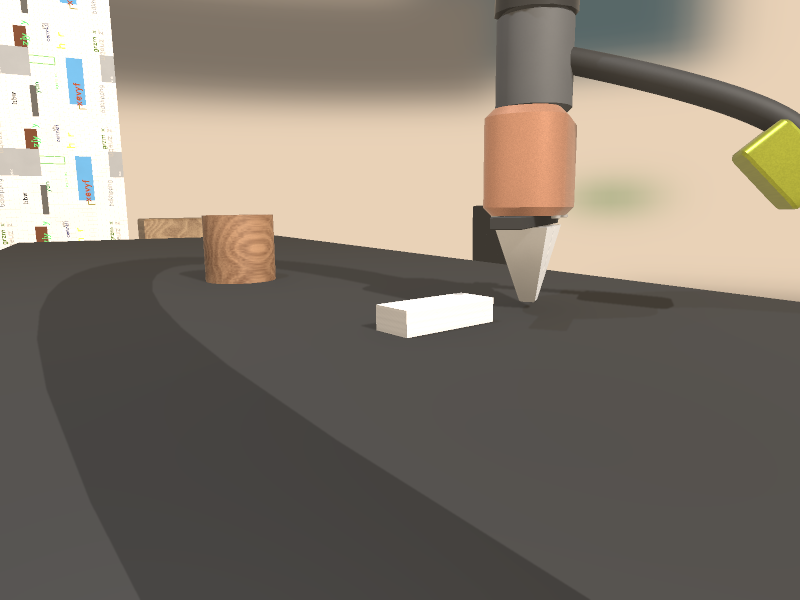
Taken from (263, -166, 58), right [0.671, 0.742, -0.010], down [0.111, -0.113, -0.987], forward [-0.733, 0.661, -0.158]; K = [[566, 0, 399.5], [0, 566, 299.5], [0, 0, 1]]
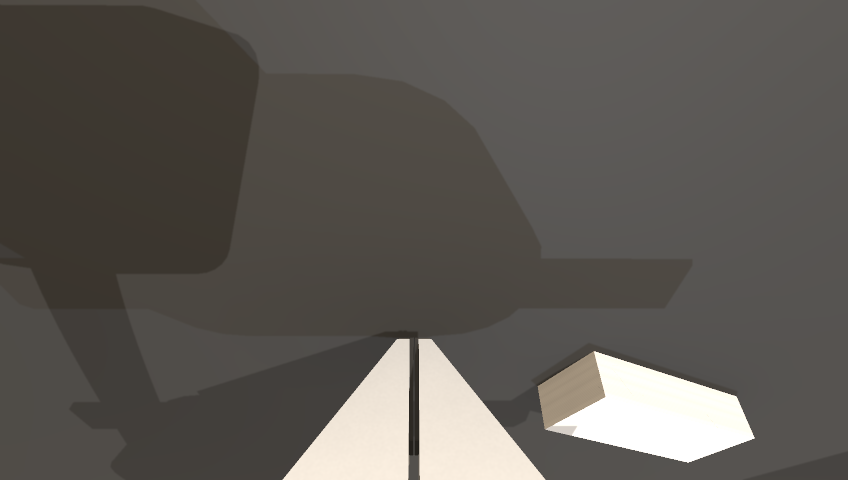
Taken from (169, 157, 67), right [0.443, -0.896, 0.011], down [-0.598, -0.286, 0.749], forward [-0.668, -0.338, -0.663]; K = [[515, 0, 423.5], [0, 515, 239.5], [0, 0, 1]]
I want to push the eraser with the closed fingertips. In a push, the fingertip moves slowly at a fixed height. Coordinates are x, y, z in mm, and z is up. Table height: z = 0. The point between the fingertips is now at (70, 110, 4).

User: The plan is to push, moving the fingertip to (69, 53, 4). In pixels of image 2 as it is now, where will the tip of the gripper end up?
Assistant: (593, 392)

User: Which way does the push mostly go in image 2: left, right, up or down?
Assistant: right

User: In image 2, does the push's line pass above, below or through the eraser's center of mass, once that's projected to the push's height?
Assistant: Through it

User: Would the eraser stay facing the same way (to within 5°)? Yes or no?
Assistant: Yes

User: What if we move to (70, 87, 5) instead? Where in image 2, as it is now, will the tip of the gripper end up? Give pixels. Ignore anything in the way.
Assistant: (493, 368)
